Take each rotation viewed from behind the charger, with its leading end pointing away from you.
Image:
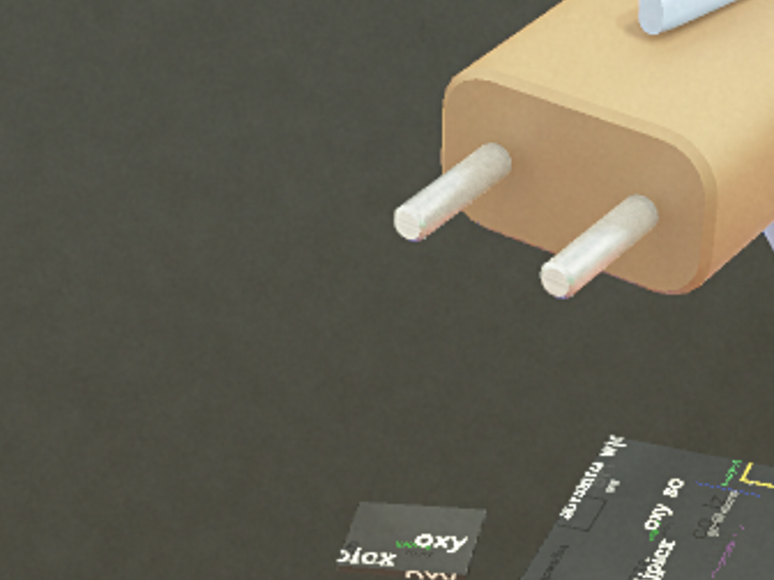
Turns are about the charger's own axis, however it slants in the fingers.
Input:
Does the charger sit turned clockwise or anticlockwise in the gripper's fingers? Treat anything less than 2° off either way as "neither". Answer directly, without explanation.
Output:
Anticlockwise
